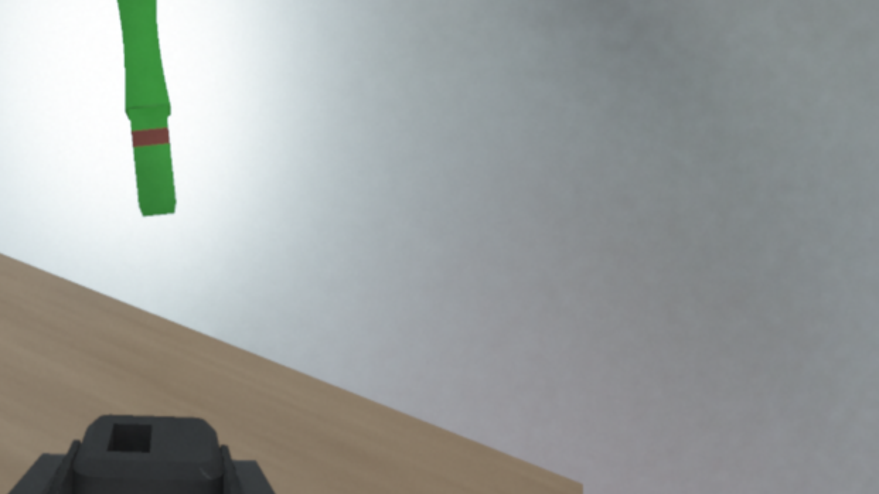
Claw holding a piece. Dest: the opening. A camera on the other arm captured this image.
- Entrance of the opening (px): [130, 437]
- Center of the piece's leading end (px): [159, 215]
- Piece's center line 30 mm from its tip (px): [142, 52]
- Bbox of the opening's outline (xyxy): [106, 423, 152, 452]
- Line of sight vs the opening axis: 68°
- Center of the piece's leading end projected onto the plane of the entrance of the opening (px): [151, 445]
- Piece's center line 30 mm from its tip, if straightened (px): [164, 51]
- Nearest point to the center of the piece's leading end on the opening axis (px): [138, 214]

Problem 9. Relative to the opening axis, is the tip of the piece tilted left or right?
Right

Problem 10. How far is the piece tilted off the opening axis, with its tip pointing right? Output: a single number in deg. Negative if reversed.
8

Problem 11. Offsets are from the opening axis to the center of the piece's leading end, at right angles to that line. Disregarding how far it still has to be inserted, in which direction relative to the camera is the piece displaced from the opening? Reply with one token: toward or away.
toward
